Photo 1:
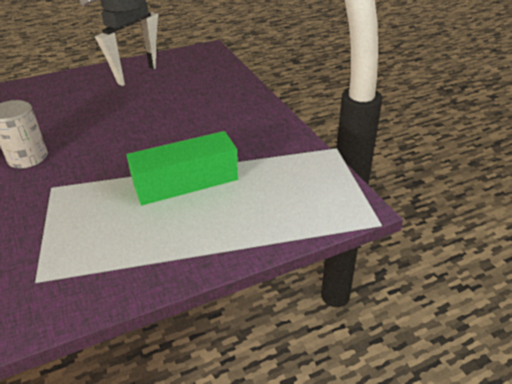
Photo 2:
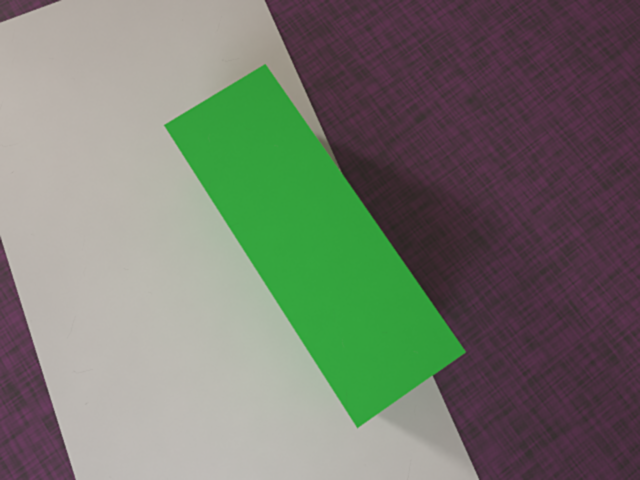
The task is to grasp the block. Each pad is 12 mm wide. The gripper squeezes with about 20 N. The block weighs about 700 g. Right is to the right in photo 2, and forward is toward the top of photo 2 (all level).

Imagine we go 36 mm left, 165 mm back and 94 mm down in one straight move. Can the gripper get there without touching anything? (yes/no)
yes
